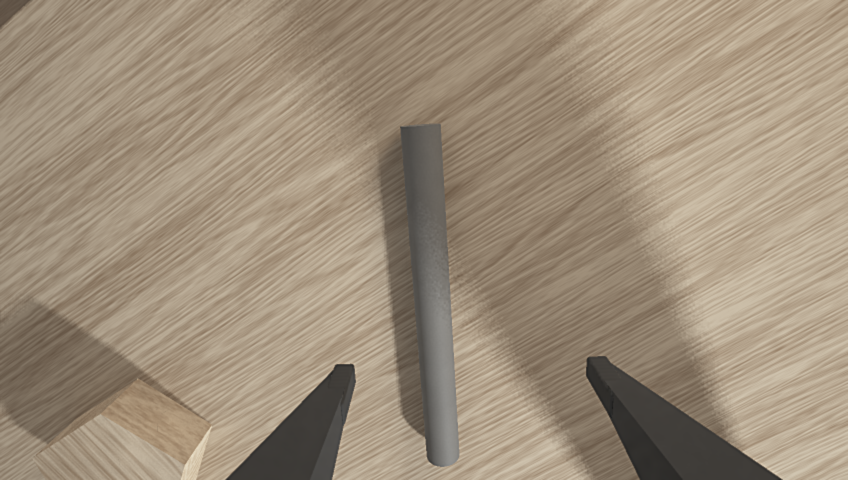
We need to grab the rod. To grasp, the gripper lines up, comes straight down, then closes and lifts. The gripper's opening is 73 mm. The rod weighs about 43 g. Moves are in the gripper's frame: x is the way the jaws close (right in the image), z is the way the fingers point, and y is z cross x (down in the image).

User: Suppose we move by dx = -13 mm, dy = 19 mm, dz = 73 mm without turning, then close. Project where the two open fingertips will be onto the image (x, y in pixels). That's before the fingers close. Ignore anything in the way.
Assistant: (354, 325) and (506, 320)

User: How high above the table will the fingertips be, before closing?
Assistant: 23 mm

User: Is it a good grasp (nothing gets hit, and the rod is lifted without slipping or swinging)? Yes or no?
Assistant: No

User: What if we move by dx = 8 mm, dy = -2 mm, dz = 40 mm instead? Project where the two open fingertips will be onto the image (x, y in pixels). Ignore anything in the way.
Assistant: (390, 313) and (574, 307)

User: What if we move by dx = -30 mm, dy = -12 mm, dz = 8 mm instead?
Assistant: (264, 329) and (486, 322)

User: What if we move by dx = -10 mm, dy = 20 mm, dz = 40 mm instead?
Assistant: (350, 364) and (527, 359)

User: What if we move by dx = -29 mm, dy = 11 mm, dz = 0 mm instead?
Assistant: (269, 405) and (493, 398)
